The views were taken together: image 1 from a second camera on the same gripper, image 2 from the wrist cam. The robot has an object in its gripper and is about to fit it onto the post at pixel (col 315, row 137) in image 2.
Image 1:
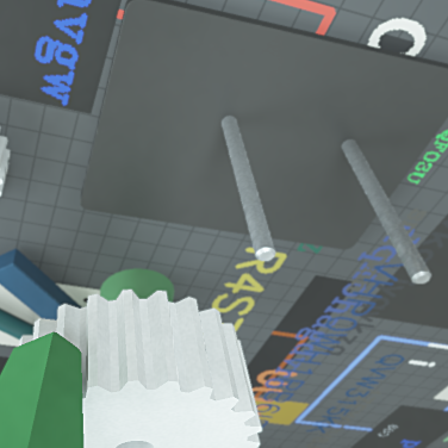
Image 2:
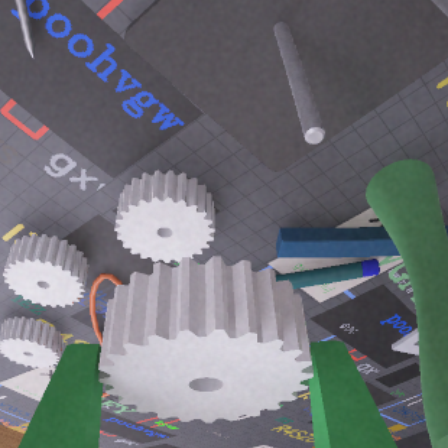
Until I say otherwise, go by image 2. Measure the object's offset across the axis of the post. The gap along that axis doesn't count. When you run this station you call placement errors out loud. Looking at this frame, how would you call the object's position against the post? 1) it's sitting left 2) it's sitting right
1
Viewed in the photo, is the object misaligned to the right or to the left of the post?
Left
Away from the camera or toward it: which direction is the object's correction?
Toward the camera.
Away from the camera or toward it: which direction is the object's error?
Away from the camera.
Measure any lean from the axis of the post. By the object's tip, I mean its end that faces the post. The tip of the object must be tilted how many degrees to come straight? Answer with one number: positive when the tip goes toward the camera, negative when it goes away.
+3°
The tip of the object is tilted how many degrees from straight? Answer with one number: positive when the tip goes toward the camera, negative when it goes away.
-3°
